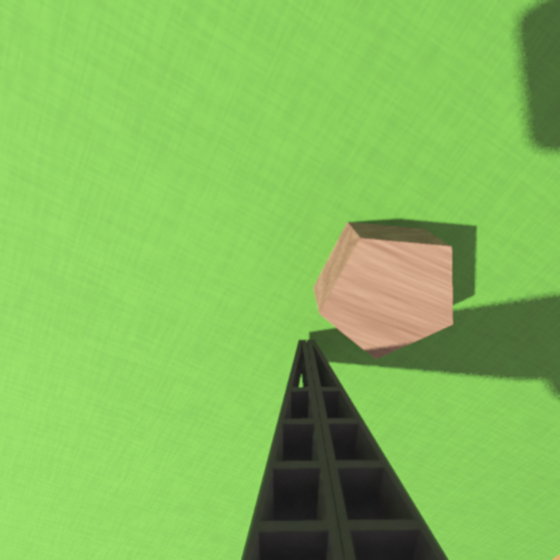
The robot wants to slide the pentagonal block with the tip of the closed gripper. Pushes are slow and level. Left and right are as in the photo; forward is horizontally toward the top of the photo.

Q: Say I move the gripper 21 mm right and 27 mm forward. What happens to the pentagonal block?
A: It slides along with almost no turn.
